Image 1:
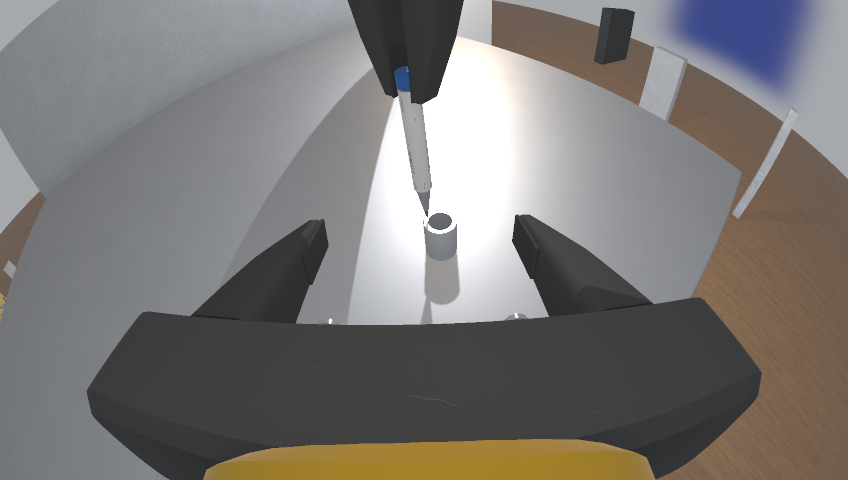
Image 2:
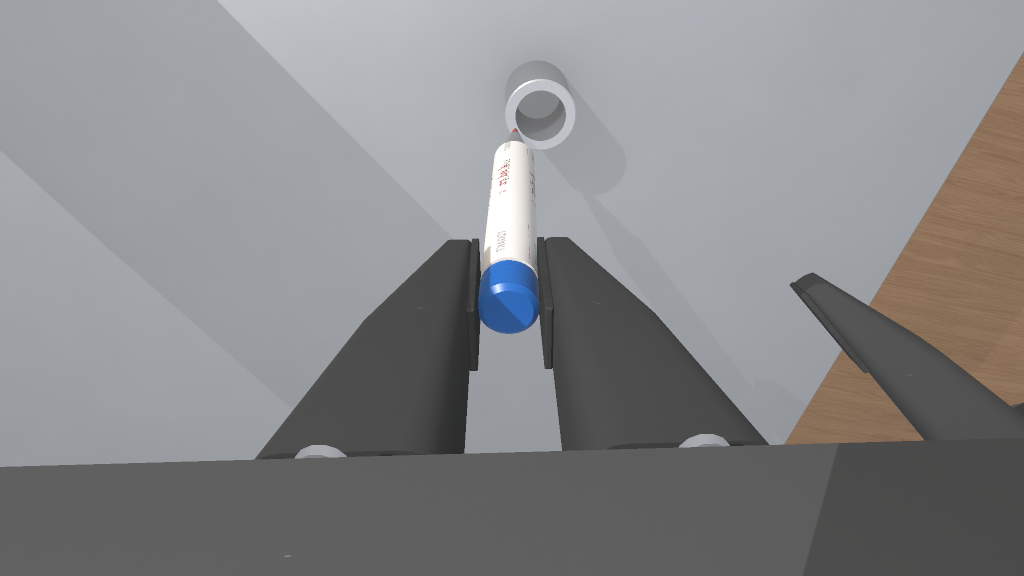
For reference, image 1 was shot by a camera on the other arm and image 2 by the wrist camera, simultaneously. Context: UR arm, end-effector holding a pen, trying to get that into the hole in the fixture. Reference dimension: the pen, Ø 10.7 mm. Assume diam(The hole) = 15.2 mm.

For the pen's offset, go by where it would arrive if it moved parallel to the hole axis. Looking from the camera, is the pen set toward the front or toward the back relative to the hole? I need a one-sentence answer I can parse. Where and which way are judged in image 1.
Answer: It is set toward the back.

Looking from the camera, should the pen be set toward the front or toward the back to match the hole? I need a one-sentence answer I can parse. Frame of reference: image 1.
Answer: It should be set toward the front.

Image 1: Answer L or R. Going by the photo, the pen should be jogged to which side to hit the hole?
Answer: R

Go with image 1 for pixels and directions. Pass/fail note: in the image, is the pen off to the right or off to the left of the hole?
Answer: Off to the left

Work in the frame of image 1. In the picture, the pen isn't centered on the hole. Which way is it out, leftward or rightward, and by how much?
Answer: Leftward, 8.0 mm

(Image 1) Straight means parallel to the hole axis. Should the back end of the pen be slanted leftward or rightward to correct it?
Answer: It should be slanted rightward.
